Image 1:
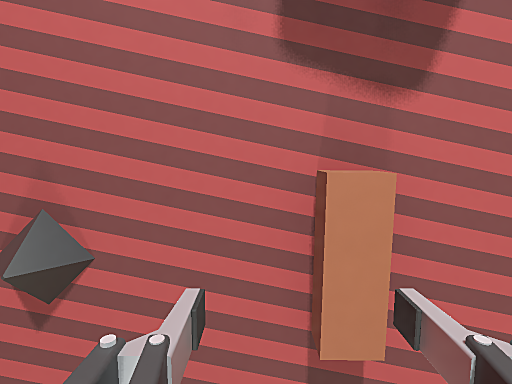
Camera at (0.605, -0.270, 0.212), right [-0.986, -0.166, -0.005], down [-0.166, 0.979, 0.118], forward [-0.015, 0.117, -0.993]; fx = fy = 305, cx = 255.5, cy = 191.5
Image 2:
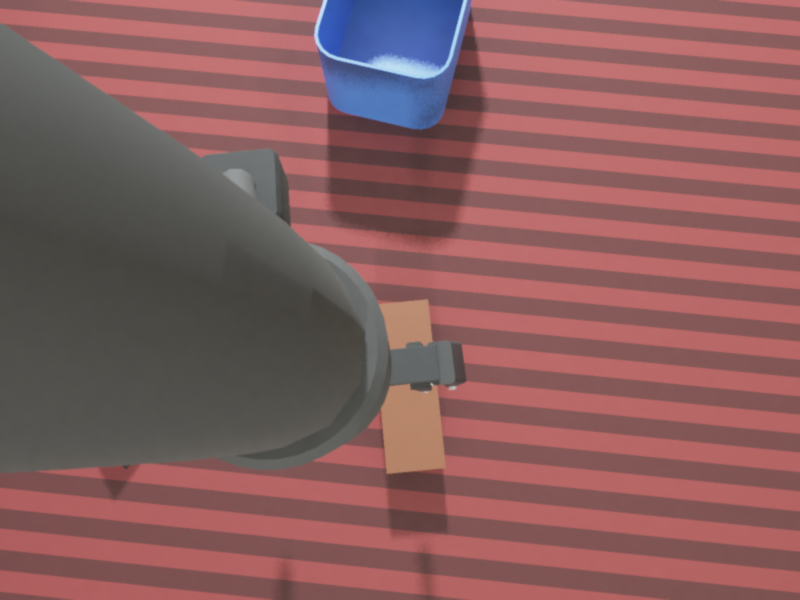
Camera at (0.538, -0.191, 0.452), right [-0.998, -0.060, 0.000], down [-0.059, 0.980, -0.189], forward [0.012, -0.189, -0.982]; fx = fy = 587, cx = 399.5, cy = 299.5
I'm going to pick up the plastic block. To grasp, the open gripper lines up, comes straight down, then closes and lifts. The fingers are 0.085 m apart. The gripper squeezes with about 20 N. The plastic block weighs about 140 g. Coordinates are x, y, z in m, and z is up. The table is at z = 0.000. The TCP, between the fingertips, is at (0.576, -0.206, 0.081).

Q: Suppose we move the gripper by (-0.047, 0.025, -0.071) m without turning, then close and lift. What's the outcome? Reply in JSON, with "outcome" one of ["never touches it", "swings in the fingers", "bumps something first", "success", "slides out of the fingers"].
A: {"outcome": "success"}
